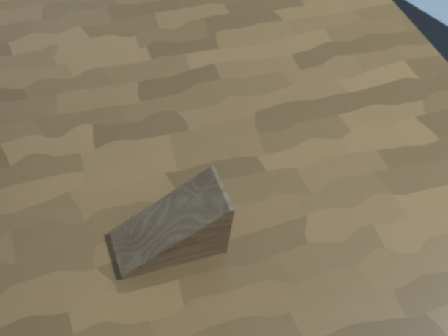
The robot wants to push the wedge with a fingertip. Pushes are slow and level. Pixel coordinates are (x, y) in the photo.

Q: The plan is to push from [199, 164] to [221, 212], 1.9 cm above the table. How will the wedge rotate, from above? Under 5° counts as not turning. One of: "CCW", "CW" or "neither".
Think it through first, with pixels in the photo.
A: In the photo, it goes mostly down.
The center of mass is at [182, 225]. Projected to the push's height, it's at [183, 220].
The push's line passes right of the center of mass.
Pushing down, right of the center of mass, turns it clockwise.
Answer: CW
